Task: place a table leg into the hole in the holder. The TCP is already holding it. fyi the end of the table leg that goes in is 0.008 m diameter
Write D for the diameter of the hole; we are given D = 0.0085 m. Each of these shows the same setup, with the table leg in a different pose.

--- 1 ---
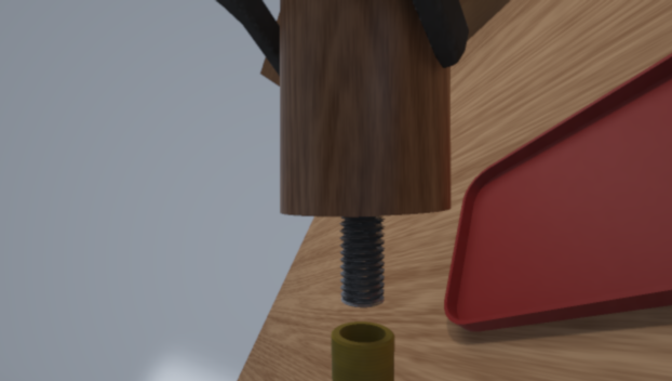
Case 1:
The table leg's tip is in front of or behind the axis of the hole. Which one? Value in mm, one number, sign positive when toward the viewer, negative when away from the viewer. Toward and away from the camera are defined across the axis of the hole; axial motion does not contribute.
0.0

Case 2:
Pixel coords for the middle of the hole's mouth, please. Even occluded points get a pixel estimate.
(362, 332)

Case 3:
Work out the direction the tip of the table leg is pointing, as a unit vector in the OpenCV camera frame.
[0.04, 0.98, 0.20]

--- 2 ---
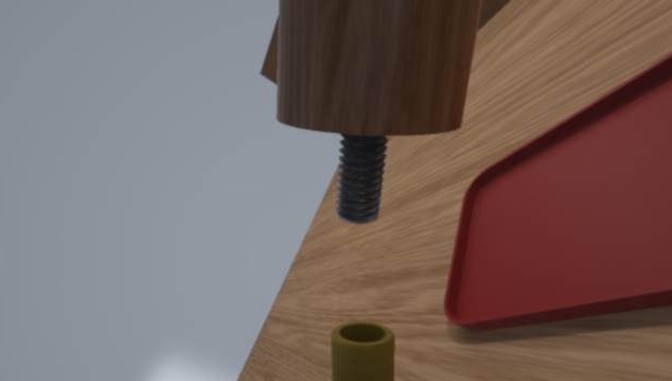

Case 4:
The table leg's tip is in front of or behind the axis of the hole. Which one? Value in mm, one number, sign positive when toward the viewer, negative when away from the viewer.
-3.2

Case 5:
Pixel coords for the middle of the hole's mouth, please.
(362, 332)

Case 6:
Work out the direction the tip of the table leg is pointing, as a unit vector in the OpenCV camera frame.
[-0.01, 0.87, 0.50]

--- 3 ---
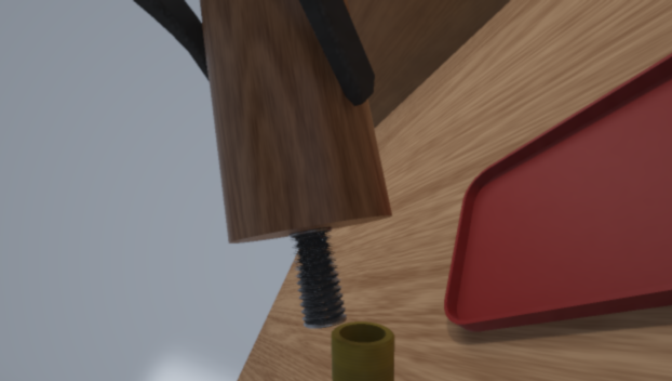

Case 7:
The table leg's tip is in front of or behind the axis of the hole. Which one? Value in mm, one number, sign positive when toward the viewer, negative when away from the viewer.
+3.0

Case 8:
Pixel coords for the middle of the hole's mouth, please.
(362, 332)

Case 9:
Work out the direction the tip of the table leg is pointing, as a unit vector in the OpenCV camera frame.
[0.16, 0.99, 0.04]

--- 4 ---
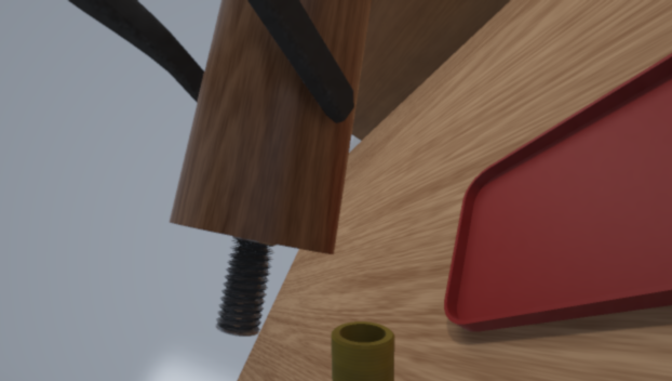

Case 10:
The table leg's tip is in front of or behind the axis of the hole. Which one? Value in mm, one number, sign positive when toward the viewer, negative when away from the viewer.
+1.7

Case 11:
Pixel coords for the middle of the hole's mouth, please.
(362, 332)

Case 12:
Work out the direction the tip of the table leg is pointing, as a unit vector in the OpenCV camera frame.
[-0.19, 0.98, 0.05]

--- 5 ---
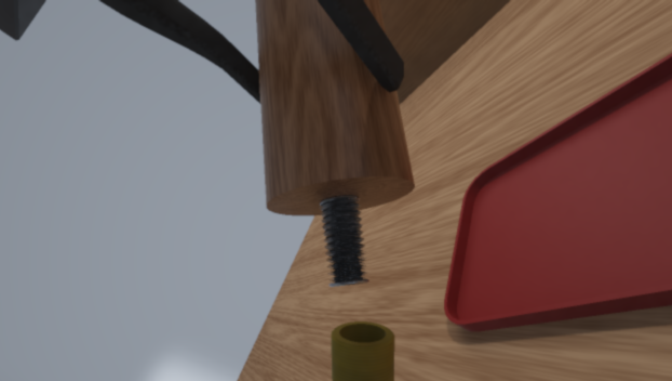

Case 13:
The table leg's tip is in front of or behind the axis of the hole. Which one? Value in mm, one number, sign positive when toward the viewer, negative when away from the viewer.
-3.5

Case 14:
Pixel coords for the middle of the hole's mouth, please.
(362, 332)

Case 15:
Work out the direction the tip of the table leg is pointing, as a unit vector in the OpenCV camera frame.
[0.11, 0.99, -0.06]

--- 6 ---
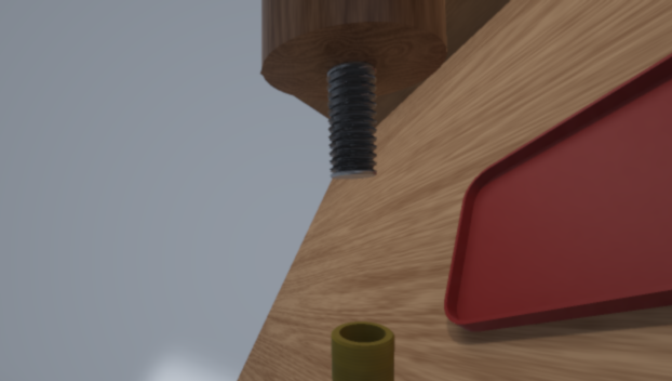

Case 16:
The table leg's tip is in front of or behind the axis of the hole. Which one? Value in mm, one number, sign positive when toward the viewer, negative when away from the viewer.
+1.6

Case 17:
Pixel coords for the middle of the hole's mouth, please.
(362, 332)

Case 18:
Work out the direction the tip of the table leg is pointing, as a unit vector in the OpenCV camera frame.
[0.04, 0.99, 0.12]

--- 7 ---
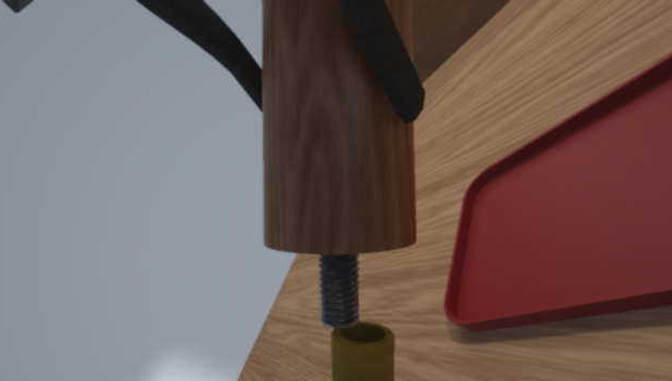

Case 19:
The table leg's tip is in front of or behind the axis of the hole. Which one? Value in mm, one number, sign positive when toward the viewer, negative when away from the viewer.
-4.6

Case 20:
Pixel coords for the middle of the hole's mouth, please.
(362, 332)

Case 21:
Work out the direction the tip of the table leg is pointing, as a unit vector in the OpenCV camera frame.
[0.03, 0.98, 0.21]

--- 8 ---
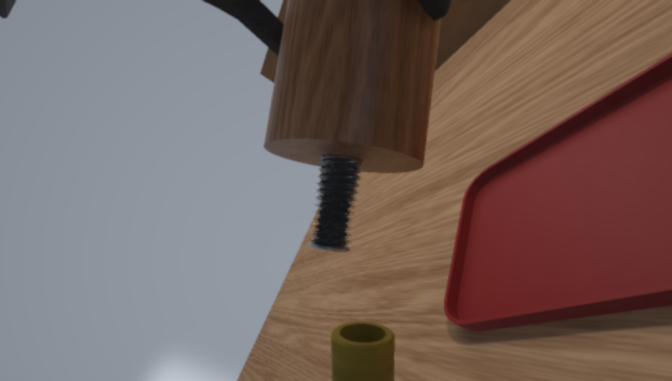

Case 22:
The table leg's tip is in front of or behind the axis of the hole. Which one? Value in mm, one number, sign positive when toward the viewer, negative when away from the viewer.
-3.1

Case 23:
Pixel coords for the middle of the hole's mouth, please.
(362, 332)

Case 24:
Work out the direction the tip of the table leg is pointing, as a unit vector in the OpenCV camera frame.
[-0.13, 0.98, 0.13]
